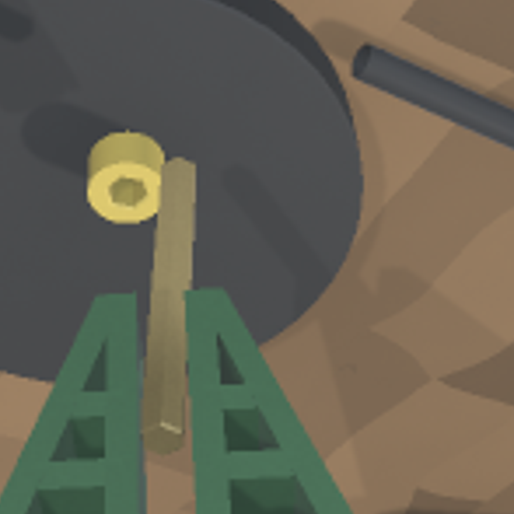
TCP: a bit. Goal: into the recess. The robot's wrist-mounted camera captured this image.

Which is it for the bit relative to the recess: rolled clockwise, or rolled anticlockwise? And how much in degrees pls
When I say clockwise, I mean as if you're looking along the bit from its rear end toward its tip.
Unclear from this view: probably between 21° clockwise and 10° anticlockwise. I'd look again from closer, or from another side.
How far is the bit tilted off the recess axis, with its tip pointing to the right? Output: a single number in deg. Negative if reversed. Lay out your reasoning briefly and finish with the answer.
Tip at [178, 171]
50 mm back along its center line: [162, 434]
If it were straight, that would be at [190, 458]
The difference has a component of 28.2 px to the left
At about 9.19 px/mm, that's 28.2 / 9.19 = 3.1 mm
Its rear end leans asin(3.1 / 50) = 4° that way, so its tip points to the right
=> 4
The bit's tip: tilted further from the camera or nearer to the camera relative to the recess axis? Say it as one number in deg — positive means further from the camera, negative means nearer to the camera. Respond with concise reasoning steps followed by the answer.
If it were straight, the bit would be seen about 39° from end-on
It's seen about 34° from end-on
Its rear end leans 39 - 34 = 5° nearer to the camera, so its tip points further from the camera
=> 5
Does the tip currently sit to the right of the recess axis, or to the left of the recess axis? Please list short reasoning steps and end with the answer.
Tip at [178, 171], recess at [126, 193]
Gap along the axis ≈ 8.9 mm
Pushed straight in, it lands at [177, 131]
Its miss has a component of 51.4 px to the right
Scale that way ≈ 6.88 px/mm
Offset = 51.4 / 6.88 = 7.5 mm
=> Right
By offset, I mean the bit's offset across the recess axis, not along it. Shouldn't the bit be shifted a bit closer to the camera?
No
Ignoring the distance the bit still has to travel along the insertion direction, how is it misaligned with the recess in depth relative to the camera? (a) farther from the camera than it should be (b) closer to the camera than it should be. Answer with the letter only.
b
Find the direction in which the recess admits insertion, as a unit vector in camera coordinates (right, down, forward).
[-0.02, -0.70, 0.71]
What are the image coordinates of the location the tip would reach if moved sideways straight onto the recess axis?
[126, 233]
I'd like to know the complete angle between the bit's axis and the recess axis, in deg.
6°
